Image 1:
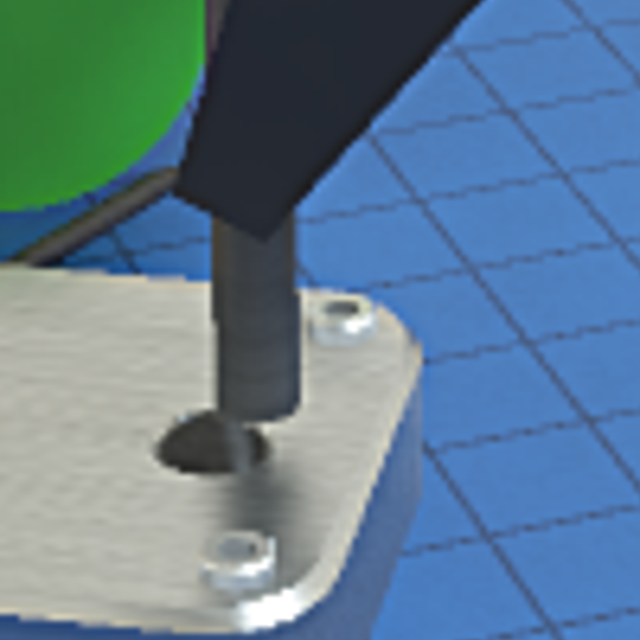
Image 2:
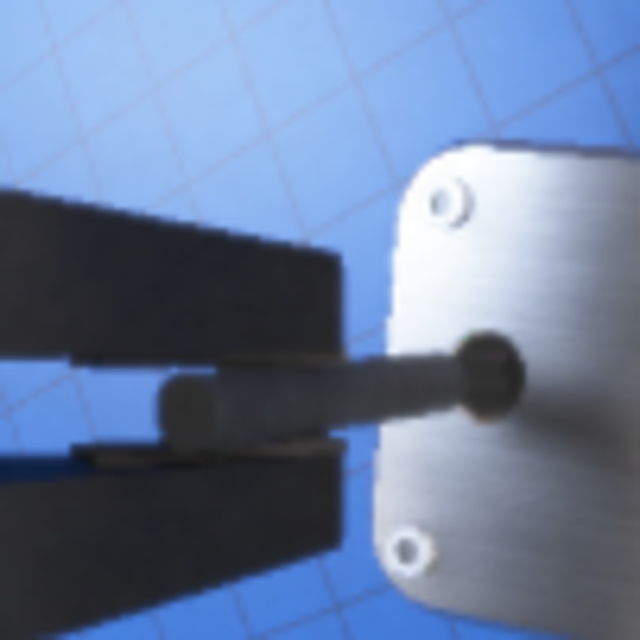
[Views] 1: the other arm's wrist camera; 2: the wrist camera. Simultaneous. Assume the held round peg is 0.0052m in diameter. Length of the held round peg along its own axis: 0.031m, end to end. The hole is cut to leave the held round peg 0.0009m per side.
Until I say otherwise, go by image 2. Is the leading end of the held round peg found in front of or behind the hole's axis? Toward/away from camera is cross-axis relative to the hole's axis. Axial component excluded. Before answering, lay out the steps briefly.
Image 2: tip at (437, 382), hole at (484, 376)
Image 1: tip at (257, 403), hole at (212, 442)
Let g be the gap along the axis, d the offset away from image 2's camera, and s the offset downward in image 2
s ≈ 0.2 mm
In image 2 it looks 3.7 mm out along the axis: 0.48 g + 0.88 d = 3.7
In image 1 it looks 2.2 mm out along the axis: 0.86 g - 0.02 d + 0.51 s = 2.2
Solving: g = 2.5 mm, d = 2.8 mm
=> behind

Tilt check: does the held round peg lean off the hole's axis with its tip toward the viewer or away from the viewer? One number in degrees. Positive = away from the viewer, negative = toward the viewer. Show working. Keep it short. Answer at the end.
If it were straight, the held round peg would be seen about 30° from end-on
It's seen about 31° from end-on
Its rear end leans 31 - 30 = 1° away from the viewer, so its tip points toward the viewer
=> -1

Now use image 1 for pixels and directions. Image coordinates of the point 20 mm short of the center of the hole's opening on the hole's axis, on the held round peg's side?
(201, 142)

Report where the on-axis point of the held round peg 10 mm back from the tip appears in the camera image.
(254, 253)

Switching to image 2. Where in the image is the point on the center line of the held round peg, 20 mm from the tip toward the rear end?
(288, 400)

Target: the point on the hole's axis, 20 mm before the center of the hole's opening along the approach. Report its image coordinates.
(344, 387)

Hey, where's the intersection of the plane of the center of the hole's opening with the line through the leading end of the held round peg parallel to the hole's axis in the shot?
(454, 380)

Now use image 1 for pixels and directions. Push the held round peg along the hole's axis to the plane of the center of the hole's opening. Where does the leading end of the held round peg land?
(258, 440)

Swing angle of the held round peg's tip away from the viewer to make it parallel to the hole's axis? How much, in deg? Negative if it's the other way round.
+1

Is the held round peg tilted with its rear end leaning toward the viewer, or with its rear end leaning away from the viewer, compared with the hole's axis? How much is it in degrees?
1° away
